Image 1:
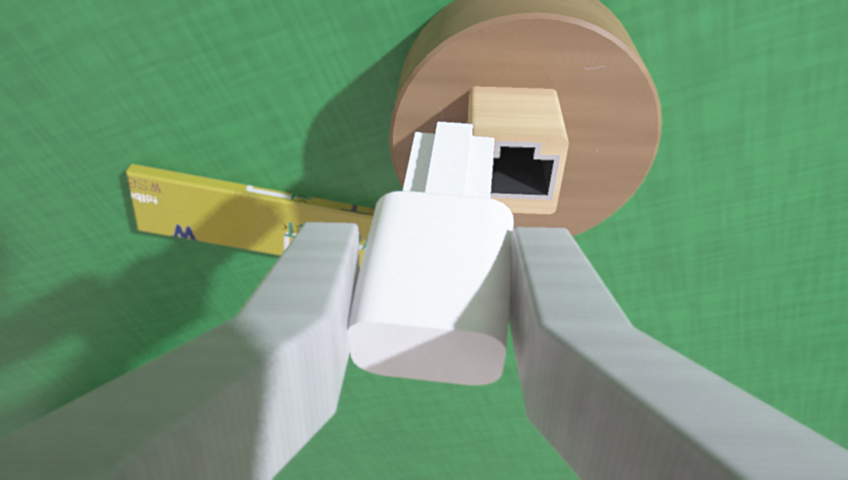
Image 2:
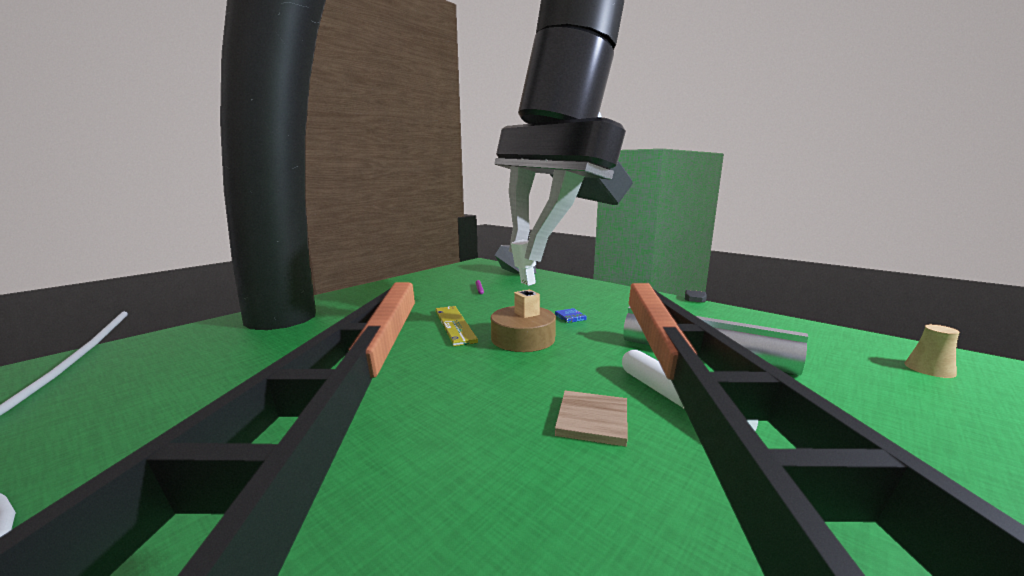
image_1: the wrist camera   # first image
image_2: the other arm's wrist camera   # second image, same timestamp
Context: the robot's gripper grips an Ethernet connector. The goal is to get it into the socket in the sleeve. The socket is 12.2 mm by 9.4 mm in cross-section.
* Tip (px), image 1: (454, 151)
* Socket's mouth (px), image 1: (514, 176)
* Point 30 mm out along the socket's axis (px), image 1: (526, 311)
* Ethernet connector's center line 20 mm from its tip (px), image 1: (439, 253)
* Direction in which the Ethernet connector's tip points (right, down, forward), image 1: [0.13, -0.76, 0.64]
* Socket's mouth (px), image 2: (526, 293)
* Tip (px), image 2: (528, 283)
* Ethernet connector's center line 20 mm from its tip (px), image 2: (524, 259)
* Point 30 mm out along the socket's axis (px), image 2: (527, 256)
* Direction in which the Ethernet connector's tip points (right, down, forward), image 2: [0.17, 0.94, 0.31]
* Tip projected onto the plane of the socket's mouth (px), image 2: (528, 288)
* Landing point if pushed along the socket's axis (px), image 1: (455, 134)

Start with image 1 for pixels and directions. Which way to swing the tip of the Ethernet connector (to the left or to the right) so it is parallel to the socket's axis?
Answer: Left

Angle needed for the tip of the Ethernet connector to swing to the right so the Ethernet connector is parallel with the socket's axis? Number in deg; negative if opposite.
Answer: -4

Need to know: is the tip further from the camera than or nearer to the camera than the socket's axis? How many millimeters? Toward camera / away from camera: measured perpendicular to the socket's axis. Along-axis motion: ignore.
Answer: 8.4 mm nearer

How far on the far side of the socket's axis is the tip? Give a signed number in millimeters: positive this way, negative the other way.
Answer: -8.4

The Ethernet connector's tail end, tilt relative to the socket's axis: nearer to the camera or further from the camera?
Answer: Further

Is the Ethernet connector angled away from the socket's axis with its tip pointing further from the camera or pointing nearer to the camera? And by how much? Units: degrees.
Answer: 9° nearer
